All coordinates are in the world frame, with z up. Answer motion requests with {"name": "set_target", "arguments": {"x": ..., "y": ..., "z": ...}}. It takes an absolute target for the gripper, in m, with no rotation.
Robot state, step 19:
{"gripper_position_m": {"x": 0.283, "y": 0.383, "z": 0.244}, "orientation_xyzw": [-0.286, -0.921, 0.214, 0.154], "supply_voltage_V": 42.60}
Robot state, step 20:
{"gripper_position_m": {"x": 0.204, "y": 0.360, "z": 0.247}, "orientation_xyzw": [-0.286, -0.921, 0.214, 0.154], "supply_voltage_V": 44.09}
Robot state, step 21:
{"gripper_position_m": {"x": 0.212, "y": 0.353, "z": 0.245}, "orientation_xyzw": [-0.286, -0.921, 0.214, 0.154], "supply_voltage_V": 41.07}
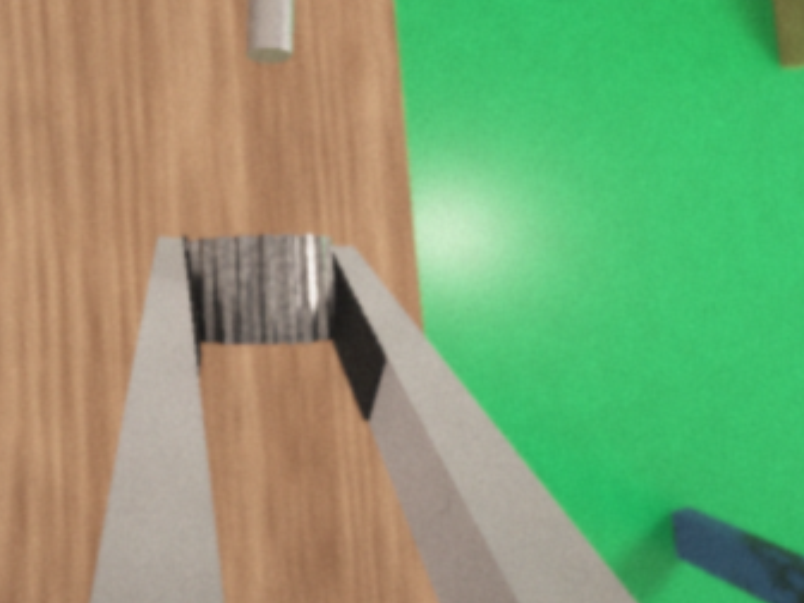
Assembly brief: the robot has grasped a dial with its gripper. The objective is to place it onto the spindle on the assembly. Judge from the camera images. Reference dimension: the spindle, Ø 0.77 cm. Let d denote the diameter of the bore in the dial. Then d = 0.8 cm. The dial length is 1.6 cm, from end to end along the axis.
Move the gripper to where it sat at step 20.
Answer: {"name": "set_target", "arguments": {"x": 0.204, "y": 0.360, "z": 0.247}}
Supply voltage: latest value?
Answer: 41.07 V
